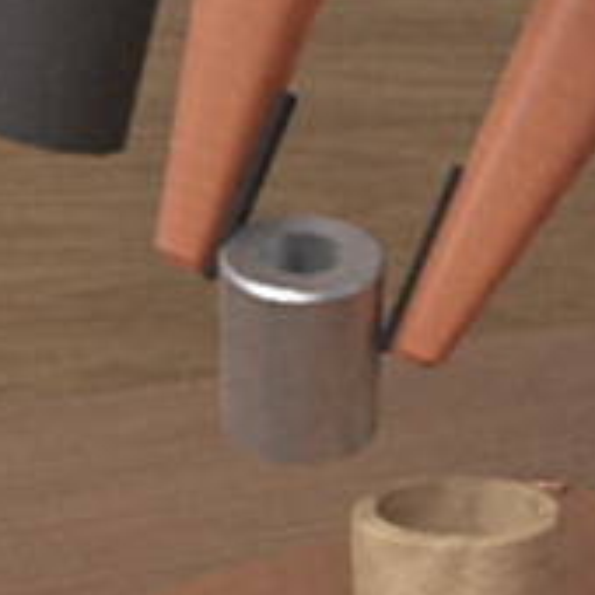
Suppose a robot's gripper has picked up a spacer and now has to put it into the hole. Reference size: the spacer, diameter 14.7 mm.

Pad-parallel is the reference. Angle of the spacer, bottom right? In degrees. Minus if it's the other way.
17
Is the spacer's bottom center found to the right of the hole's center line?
No
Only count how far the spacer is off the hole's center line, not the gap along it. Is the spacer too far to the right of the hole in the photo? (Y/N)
N
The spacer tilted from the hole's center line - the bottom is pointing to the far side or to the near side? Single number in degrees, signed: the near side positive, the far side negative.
-19
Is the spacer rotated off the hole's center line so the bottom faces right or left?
Left
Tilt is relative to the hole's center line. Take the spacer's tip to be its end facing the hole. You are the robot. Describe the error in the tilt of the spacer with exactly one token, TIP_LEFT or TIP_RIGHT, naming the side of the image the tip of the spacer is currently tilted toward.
TIP_LEFT
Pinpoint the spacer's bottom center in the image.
[300, 419]
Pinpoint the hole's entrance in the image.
[457, 507]
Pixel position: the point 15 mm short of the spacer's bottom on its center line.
[302, 283]
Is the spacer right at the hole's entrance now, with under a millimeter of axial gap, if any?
No
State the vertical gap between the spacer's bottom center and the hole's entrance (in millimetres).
8.7 mm
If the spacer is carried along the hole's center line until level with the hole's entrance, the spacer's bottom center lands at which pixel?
[302, 506]
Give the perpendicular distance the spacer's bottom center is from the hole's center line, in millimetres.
14.7 mm
